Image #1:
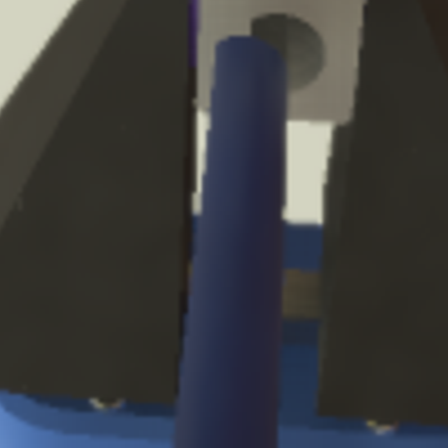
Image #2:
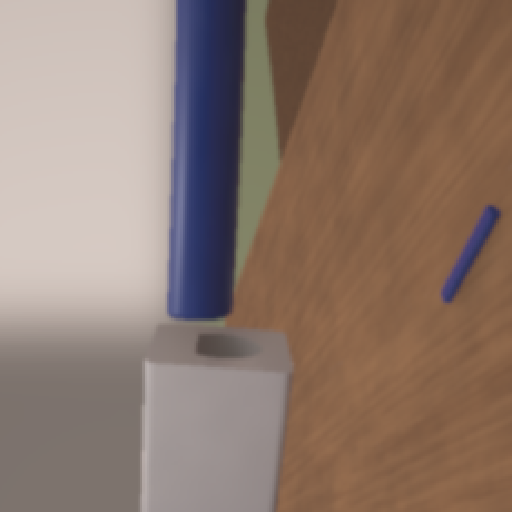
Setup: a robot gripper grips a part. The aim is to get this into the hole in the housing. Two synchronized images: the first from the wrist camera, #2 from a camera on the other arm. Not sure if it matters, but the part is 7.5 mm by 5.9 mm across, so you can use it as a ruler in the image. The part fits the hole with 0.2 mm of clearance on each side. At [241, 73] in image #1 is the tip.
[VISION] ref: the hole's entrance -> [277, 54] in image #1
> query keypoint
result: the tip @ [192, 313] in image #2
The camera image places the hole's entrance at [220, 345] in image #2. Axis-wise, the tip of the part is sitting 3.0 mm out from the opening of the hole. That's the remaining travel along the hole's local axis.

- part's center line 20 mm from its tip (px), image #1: [231, 213]
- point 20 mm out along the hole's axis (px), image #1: [272, 203]
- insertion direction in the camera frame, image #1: [0.12, -0.76, 0.64]
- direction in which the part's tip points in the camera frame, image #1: [0.12, -0.71, 0.70]
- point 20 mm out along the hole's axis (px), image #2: [231, 134]
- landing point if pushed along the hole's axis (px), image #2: [190, 344]
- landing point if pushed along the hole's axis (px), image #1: [243, 53]
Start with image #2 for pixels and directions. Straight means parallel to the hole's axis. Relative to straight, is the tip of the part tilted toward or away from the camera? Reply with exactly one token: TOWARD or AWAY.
TOWARD
